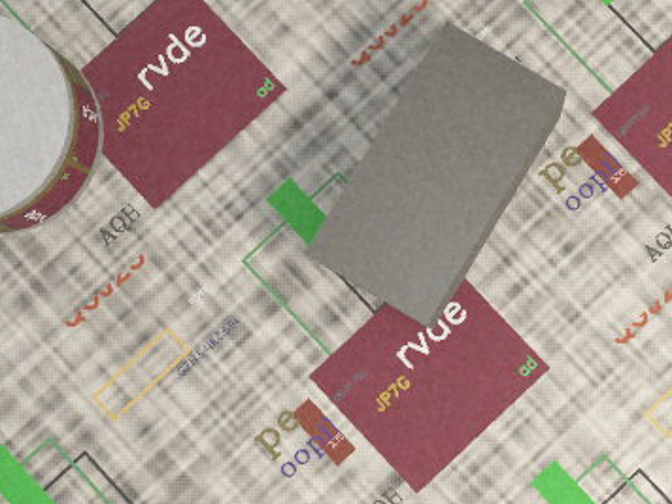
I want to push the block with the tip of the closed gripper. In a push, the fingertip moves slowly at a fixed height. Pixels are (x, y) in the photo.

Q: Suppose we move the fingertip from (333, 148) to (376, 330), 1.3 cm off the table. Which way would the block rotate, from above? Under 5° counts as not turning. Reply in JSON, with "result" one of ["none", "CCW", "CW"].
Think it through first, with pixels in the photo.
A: In the photo, it goes mostly down.
The center of mass is at (439, 181). Projected to the push's height, it's at (440, 185).
The push's line passes left of the center of mass.
Pushing down, left of the center of mass, turns it counterclockwise.
Answer: {"result": "CCW"}
